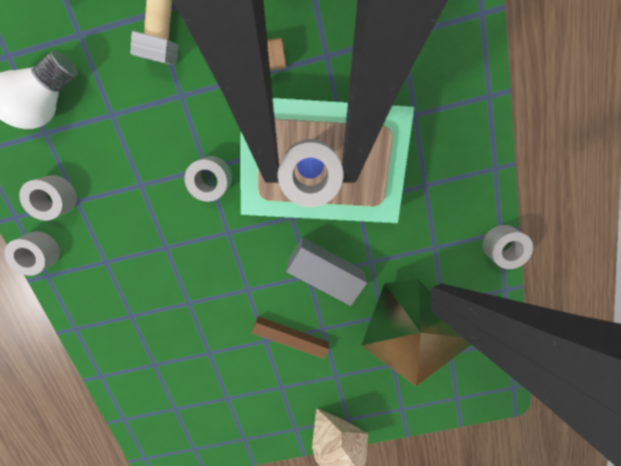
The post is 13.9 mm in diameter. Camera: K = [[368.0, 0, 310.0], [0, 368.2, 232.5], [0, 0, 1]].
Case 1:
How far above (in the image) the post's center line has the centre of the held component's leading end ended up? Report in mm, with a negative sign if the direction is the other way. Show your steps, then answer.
Leading end at [310, 169], post at [310, 165]
Gap along the axis ≈ 12.0 mm
Pushed straight on, it lands at [310, 165]
Its miss has a component of 0.2 px toward the bottom of the picture
Scale that way ≈ 2.01 px/mm
Offset = 0.2 / 2.01 = 0.1 mm
=> -0.1
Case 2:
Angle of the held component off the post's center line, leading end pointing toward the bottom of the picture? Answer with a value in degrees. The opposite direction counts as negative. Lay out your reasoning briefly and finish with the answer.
Leading end at [310, 169]
10 mm back along its center line: [310, 172]
If it were straight, that would be at [310, 172]
The difference has a component of 0.0 px toward the top of the picture
At about 2.25 px/mm, that's 0.0 / 2.25 = 0.0 mm
Its tail end leans asin(0.0 / 10) = 0° that way
=> 0
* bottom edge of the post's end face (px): [310, 178]
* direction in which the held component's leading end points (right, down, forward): [0.00, -0.33, 0.94]
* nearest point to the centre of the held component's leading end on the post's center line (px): [310, 169]
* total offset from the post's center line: 0.1 mm
